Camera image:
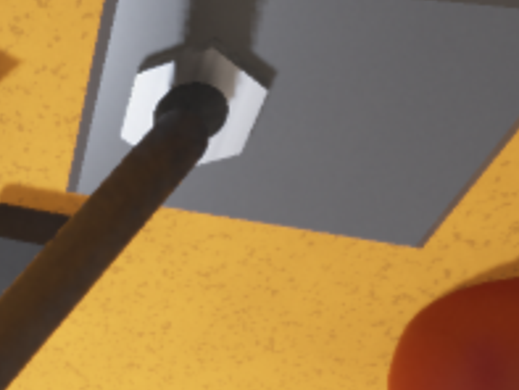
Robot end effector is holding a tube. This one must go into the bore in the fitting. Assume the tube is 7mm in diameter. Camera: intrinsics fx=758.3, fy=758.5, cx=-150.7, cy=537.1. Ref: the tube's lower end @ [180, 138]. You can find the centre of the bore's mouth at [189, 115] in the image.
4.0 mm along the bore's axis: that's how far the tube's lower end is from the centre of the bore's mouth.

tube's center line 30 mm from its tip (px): [40, 299]
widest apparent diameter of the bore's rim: 77 px
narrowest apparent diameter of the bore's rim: 61 px

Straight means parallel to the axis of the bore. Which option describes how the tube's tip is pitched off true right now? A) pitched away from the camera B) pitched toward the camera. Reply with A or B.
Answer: A

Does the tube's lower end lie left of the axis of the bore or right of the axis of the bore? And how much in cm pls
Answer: left, 0.04 cm
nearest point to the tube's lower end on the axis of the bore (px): [184, 138]
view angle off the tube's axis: 40°
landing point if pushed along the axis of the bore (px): [186, 114]
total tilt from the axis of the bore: 20°
